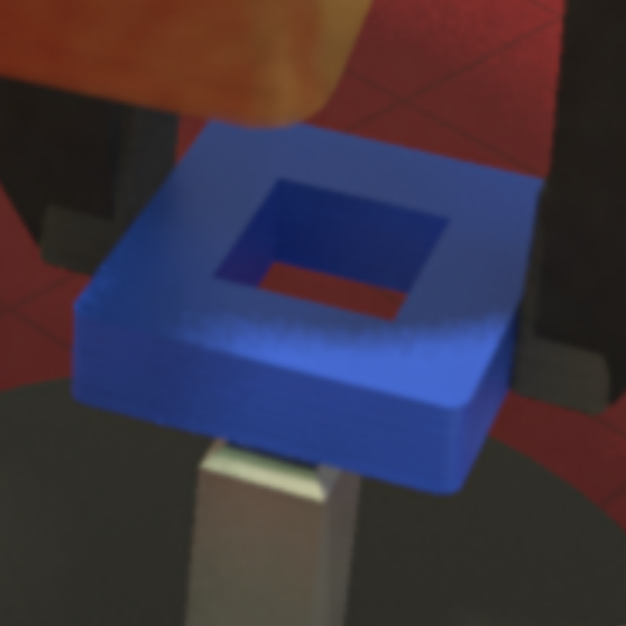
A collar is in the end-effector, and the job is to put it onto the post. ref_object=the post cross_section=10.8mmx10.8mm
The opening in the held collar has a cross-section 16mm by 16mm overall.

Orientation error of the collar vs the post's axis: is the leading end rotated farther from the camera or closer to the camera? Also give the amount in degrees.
1 degree farther

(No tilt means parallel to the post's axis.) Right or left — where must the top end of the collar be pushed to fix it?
It must be pushed to the right.

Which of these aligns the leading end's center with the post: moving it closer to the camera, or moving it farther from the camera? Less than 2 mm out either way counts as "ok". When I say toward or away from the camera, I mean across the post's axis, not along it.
Closer
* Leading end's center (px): (328, 333)
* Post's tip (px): (286, 431)
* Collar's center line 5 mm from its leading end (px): (331, 286)
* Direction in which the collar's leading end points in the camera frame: [-0.10, 0.88, 0.46]
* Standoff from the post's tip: 2.0 mm
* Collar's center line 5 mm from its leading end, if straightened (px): (333, 285)
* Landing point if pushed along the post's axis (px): (326, 352)
